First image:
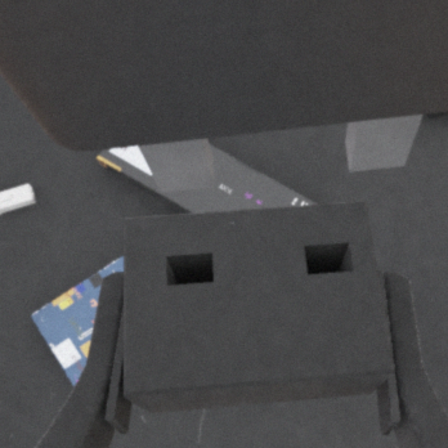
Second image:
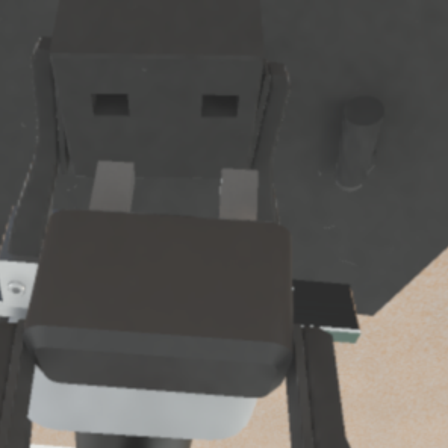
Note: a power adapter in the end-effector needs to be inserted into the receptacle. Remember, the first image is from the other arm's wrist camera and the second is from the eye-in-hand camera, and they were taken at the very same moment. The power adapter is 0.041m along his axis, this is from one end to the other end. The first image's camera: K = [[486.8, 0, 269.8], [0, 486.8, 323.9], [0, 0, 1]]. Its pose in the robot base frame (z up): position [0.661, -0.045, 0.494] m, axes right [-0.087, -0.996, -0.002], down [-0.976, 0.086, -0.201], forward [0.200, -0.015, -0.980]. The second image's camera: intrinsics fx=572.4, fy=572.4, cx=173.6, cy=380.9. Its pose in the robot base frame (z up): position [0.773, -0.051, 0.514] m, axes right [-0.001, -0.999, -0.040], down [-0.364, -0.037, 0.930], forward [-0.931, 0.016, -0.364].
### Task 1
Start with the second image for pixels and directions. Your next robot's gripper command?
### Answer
Tilt the power adapter's tail end 4° to the right and 2° nearer to the camera, pivoting on its leading end. Shift the power adapter 2.8 mm to the left and 2.5 mm further from the camera. Then push it straight in.
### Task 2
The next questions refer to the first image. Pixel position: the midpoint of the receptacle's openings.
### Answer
(259, 263)
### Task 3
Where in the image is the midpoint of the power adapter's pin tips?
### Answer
(280, 166)
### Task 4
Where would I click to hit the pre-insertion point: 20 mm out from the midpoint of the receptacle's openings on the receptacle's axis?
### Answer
(258, 192)
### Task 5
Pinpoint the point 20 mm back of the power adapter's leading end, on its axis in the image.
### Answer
(271, 19)
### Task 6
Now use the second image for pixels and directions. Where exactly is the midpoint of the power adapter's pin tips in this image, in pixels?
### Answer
(178, 172)
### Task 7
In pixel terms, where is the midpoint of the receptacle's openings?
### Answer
(165, 105)
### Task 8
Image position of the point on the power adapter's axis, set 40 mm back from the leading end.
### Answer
(156, 370)
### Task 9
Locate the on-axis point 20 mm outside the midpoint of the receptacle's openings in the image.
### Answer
(162, 177)
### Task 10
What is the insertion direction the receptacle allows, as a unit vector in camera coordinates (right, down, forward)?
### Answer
[0.02, -0.89, 0.46]
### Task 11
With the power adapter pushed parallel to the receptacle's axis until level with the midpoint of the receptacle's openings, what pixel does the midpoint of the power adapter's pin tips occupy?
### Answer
(179, 94)
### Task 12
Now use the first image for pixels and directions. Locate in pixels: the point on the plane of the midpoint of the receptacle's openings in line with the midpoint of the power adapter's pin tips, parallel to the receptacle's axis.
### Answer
(276, 248)
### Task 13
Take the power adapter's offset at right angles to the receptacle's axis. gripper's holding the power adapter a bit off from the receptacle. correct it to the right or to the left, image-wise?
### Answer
to the left
